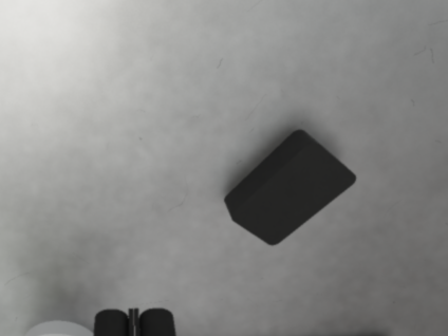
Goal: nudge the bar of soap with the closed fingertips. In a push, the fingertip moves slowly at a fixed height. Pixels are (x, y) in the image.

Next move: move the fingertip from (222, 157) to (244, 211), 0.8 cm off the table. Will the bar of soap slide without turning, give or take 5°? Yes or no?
No
